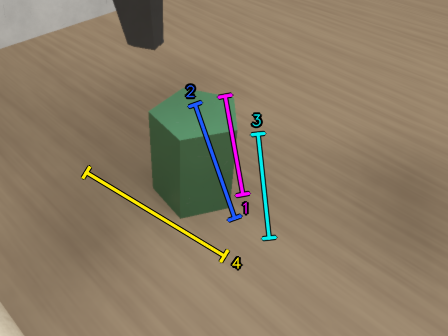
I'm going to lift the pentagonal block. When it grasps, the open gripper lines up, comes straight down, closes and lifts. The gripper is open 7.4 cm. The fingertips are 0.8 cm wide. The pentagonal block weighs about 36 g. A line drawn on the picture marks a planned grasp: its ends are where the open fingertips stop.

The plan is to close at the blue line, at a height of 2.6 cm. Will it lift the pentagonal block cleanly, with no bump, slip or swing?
Yes.
